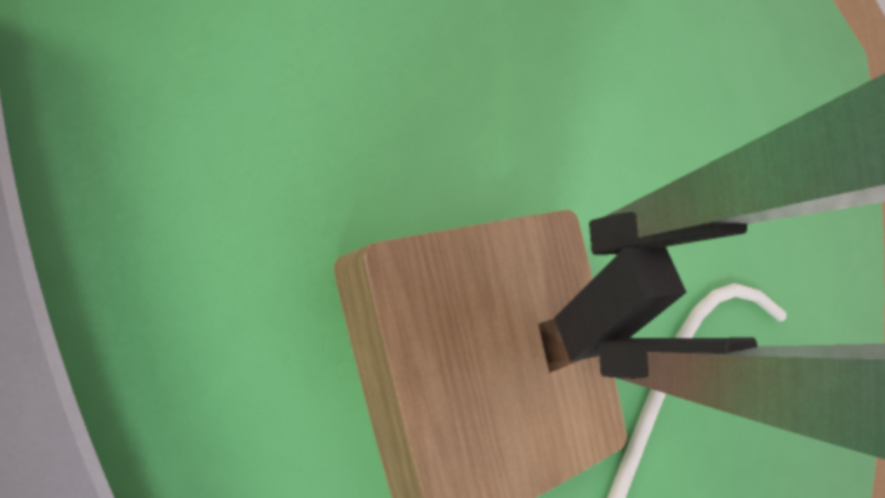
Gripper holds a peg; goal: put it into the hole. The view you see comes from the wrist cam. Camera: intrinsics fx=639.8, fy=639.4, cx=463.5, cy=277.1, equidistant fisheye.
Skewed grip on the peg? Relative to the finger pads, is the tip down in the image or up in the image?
Down
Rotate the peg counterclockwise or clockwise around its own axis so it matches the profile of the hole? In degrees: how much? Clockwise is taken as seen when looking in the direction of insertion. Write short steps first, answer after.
Across its tip, its midline runs from (573, 314) to (590, 358)
Matched to the hole, that would run from (570, 315) to (593, 357)
So it's rolled about 9° clockwise
Final answer: Counterclockwise, 9°
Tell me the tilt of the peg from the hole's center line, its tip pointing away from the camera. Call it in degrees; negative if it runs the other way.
13
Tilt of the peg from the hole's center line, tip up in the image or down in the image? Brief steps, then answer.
Tip at (581, 336)
30 mm back along its center line: (646, 278)
If it were straight, that would be at (679, 325)
The difference has a component of 49.0 px up in the image
At about 4.55 px/mm, that's 49.0 / 4.55 = 10.8 mm
Its rear end leans asin(10.8 / 30) = 21° that way, so its tip points down in the image
Final answer: Down
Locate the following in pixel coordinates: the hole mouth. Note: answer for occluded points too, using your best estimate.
(560, 342)
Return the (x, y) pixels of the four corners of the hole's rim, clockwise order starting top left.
(537, 323), (571, 312), (582, 359), (549, 373)
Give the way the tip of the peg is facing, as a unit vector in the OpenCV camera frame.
[-0.33, 0.49, 0.81]
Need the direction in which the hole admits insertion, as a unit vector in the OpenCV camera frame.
[-0.59, 0.14, 0.79]
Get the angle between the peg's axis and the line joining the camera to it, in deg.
39°
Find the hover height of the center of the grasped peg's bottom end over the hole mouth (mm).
7.8 mm
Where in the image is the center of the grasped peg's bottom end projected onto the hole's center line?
(582, 339)
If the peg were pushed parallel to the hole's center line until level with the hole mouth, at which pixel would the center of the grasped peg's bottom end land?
(560, 338)
